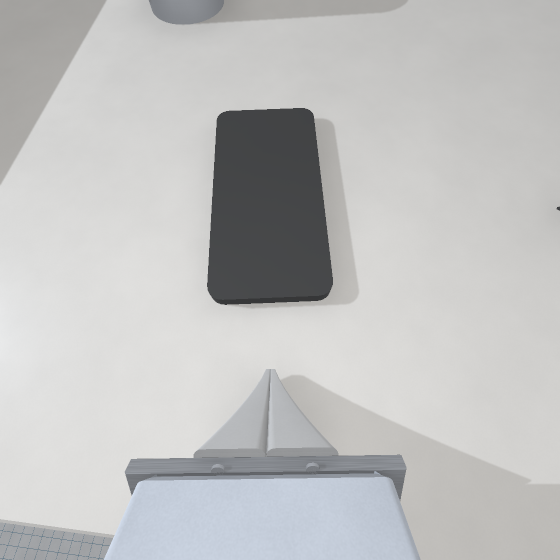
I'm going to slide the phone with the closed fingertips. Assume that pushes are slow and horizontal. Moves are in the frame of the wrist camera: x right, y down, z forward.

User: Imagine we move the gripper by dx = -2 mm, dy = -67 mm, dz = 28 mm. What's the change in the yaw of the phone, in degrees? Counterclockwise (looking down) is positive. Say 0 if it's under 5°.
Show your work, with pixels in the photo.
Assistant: The push goes from [270, 374] to [269, 258].
In the photo, it goes mostly up.
The center of mass is at [267, 194].
The push's line passes through the center of mass.
Pushing up, through the center of mass, slides it with almost no turn.
Answer: 0
